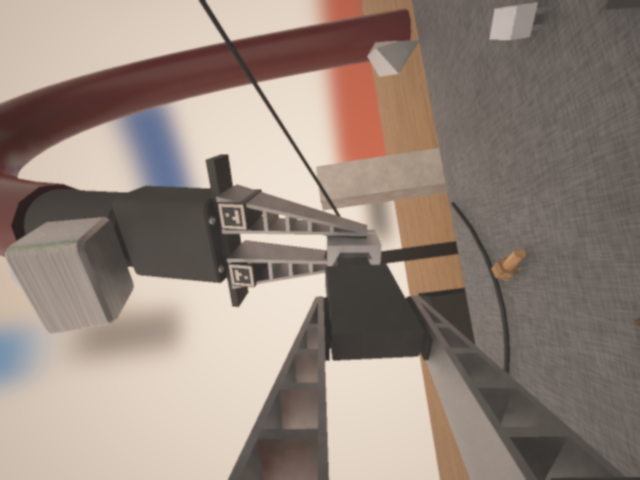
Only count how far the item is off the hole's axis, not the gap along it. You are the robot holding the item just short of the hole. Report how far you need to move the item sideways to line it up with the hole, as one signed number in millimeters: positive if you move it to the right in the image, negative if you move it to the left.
+2 mm

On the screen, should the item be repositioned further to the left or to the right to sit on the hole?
It should be repositioned further to the right.

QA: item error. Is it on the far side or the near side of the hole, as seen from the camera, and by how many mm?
Near side, 4 mm

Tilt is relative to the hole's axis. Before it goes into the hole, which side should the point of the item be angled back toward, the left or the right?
It should be angled back toward the right.

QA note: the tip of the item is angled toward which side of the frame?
Left
